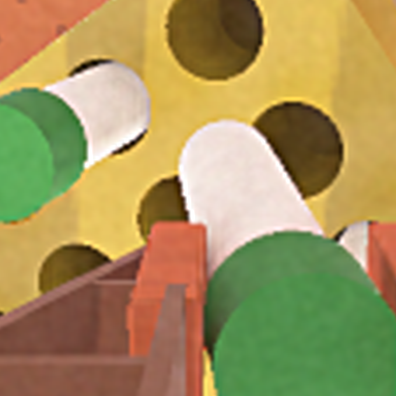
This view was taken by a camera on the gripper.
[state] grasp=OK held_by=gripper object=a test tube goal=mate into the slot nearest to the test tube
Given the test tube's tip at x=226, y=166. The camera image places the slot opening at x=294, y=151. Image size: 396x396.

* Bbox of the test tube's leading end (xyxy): [183, 124, 267, 207]
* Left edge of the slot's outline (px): x=245, y=148
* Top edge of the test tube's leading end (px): x=225, y=124
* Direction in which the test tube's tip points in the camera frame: [-0.10, -0.32, 0.94]
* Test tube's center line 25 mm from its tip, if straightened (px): x=181, y=206

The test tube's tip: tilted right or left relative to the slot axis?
Left

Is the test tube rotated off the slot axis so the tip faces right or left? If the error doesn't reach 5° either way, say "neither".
Left
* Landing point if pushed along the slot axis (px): x=262, y=133
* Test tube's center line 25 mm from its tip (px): x=242, y=205

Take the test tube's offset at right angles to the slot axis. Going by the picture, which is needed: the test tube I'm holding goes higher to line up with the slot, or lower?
lower

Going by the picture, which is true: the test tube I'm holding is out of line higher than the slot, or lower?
higher
